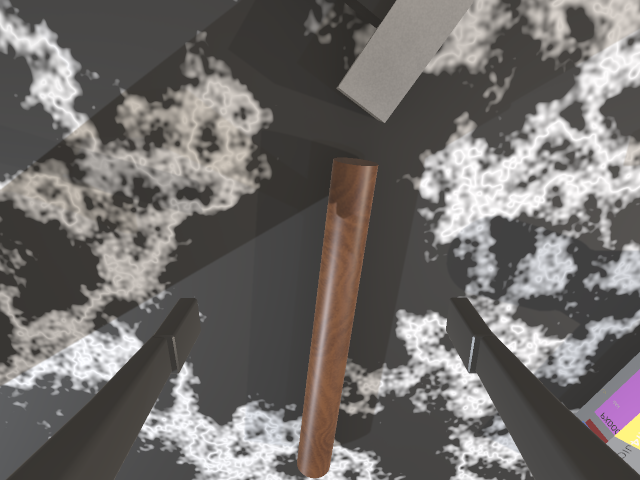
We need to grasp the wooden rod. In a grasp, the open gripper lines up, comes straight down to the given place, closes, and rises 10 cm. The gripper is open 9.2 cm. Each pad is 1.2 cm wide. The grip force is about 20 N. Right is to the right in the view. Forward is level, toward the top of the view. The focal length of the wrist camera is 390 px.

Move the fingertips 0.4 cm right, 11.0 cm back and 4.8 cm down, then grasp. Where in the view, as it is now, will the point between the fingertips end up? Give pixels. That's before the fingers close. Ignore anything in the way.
[329, 436]

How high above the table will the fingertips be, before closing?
0.6 cm

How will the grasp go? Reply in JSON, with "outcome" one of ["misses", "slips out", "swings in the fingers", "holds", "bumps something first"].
{"outcome": "holds"}

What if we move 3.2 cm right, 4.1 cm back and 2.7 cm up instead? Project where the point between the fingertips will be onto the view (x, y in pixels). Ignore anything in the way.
[417, 461]

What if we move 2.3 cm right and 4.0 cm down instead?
[373, 269]
